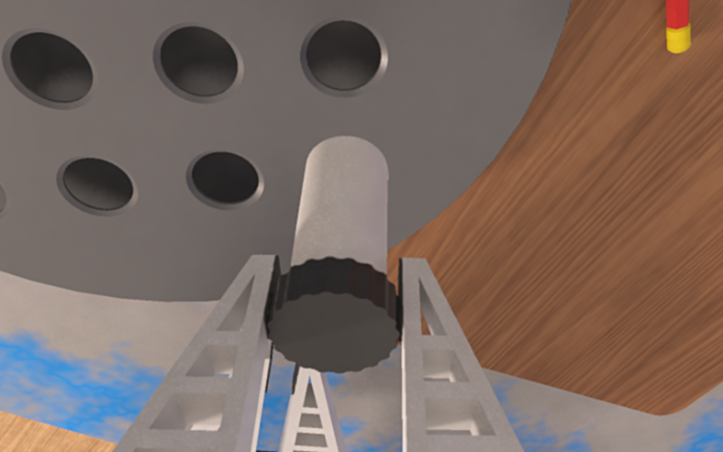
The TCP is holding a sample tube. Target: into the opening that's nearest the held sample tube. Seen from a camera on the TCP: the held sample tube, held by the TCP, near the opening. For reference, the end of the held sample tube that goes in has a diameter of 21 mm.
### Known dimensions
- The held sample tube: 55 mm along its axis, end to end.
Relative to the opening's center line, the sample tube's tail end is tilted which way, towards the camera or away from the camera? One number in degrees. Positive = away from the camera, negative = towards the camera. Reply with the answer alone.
1.4
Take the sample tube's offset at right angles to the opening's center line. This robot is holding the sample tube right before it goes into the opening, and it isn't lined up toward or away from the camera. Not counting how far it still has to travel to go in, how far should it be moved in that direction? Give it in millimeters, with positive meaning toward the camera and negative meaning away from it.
+12.9 mm
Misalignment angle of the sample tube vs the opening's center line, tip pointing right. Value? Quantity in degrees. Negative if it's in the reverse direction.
4.2
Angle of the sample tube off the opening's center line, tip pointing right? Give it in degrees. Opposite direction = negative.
4.2
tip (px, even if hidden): (347, 167)
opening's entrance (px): (344, 58)
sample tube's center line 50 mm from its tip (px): (335, 316)
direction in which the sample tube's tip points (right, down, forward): [0.01, -0.71, 0.71]
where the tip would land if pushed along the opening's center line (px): (344, 99)
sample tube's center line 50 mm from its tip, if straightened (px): (352, 312)
